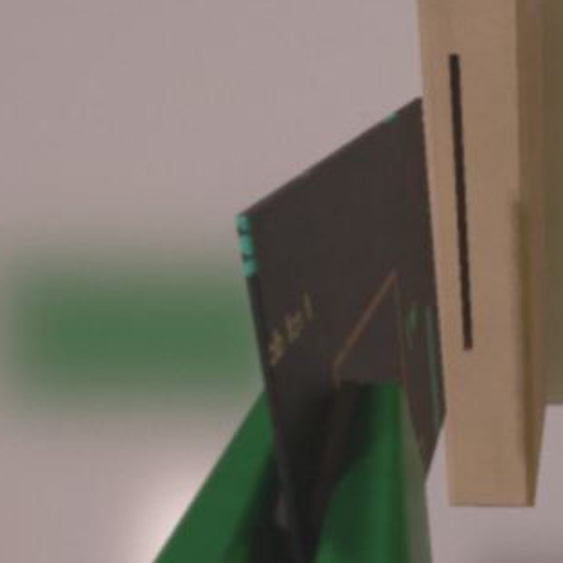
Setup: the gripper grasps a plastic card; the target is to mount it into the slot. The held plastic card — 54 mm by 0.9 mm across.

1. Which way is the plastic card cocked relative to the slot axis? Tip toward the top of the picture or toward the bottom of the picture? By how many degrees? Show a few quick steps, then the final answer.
Tip at [432, 266]
50 mm back along its center line: [376, 378]
If it were straight, that would be at [365, 374]
The difference has a component of 4.4 px toward the bottom of the picture
At about 7.85 px/mm, that's 4.4 / 7.85 = 0.6 mm
Its rear end leans asin(0.6 / 50) = 1° that way, so its tip points toward the top of the picture
So: up, 1 deg

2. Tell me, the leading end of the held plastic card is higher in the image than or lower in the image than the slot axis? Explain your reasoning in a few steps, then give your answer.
Tip at [432, 266], slot at [461, 213]
Gap along the axis ≈ 20.6 mm
Pushed straight in, it lands at [450, 238]
Its miss has a component of 25.8 px toward the bottom of the picture
Scale that way ≈ 5.32 px/mm
Offset = 25.8 / 5.32 = 4.8 mm
So: lower

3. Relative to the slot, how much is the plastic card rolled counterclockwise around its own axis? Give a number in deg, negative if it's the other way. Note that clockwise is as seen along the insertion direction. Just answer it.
1

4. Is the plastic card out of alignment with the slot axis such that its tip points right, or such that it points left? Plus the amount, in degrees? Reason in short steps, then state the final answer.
Tip at [432, 266]
50 mm back along its center line: [376, 378]
If it were straight, that would be at [365, 374]
The difference has a component of 11.0 px right
At about 8.37 px/mm, that's 11.0 / 8.37 = 1.3 mm
Its rear end leans asin(1.3 / 50) = 1° that way, so its tip points left
So: left, 1 deg

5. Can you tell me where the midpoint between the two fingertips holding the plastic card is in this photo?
[350, 427]

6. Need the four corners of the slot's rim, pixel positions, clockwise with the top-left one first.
[448, 56], [459, 57], [473, 349], [463, 349]

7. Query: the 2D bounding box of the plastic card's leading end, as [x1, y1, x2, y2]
[417, 106, 446, 404]

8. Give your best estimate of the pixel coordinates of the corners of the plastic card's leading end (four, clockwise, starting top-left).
[417, 106], [423, 106], [446, 404], [441, 404]
